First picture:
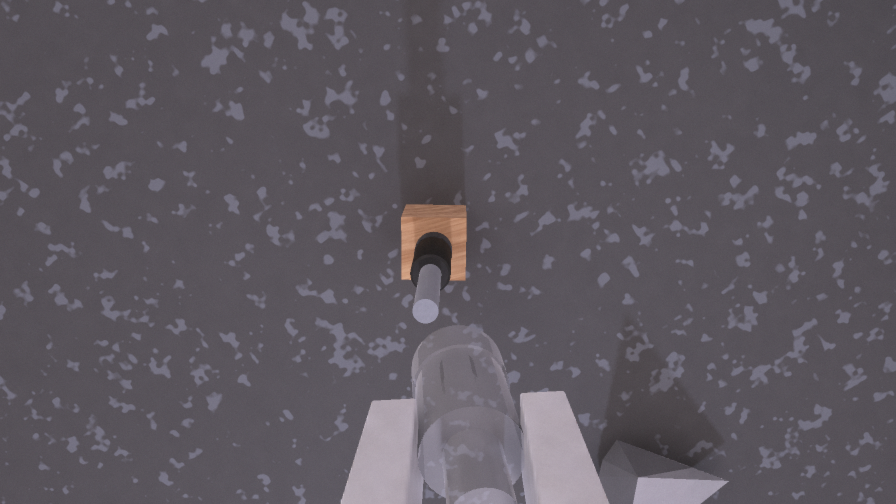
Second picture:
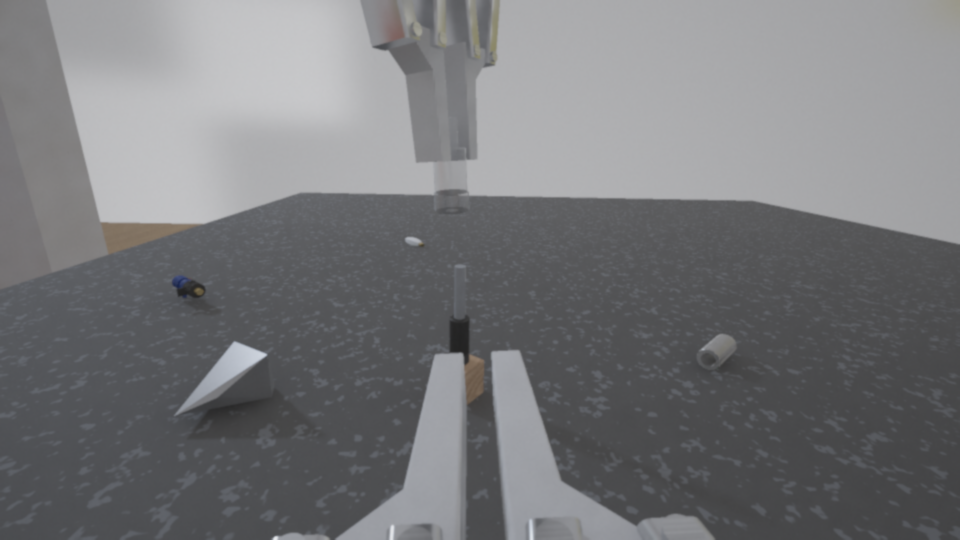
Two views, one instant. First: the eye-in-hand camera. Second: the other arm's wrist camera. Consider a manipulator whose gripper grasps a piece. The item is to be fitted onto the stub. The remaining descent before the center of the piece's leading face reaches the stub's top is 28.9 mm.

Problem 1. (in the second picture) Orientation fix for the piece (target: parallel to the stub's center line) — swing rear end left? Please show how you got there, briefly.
Leading end at [452, 210]
20 mm back along its center line: [449, 166]
If it were straight, that would be at [452, 166]
The difference has a component of 2.5 px left
At about 2.23 px/mm, that's 2.5 / 2.23 = 1.1 mm
Its rear end leans asin(1.1 / 20) = 3° that way, so its leading end points right
Final answer: No

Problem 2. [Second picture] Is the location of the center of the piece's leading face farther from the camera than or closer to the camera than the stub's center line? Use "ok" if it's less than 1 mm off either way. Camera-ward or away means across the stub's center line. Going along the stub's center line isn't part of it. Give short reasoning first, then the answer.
The second picture: leading end at [452, 210], stub at [460, 266]
The first picture: leading end at [457, 366], stub at [425, 311]
Let g be the gap along the axis, d the offset away from the second picture's camera, and s the offset to the right in the second picture
s ≈ -4.1 mm
In the second picture it looks 25.9 mm out along the axis: 0.96 g + 0.29 d = 25.9
In the first picture it looks 6.8 mm across the axis (right is positive): -0.7 d - 0.72 s = 6.8
Solving: g = 28.6 mm, d = -5.5 mm
Final answer: Closer

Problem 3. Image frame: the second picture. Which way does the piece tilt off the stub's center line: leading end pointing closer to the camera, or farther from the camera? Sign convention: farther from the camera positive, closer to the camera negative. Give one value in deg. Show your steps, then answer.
If it were straight, the piece would be seen about 81° from end-on
It's seen about 78° from end-on
Its rear end leans 81 - 78 = 3° closer to the camera, so its leading end points farther from the camera
Final answer: 3

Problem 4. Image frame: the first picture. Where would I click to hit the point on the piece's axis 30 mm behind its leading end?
[474, 466]

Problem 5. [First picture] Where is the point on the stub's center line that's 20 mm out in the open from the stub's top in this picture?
[420, 347]

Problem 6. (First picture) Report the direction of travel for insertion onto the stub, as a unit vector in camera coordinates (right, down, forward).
[-0.01, -0.26, 0.96]

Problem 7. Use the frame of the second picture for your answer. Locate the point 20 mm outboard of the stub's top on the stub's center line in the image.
[460, 226]

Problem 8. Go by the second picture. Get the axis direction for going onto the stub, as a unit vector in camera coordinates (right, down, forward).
[-0.02, 0.96, 0.29]

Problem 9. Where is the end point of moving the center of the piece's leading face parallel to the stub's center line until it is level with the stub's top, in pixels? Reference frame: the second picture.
[451, 269]

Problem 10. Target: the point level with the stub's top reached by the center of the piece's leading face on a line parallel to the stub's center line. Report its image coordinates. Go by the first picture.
[457, 310]

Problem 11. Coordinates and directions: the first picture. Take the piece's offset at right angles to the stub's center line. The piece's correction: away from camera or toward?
Away from the camera.

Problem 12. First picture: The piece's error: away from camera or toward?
Toward the camera.
